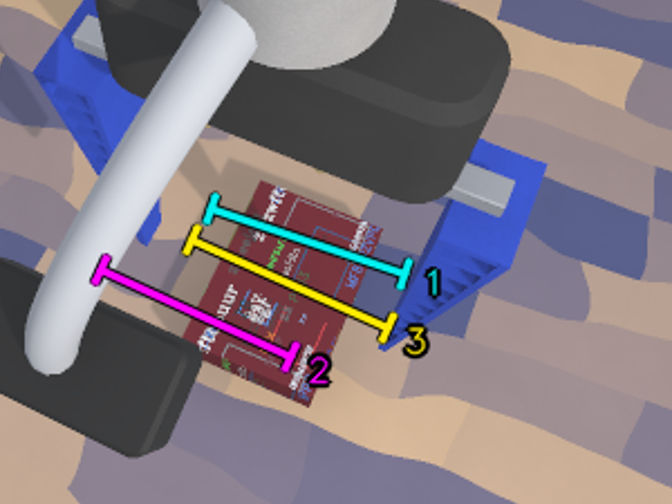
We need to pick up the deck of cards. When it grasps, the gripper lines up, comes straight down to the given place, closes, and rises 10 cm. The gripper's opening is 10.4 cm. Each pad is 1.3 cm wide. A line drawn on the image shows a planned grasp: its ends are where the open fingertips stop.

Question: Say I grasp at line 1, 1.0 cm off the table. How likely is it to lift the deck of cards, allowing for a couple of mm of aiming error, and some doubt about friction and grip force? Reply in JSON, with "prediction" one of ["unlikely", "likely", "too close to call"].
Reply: {"prediction": "likely"}
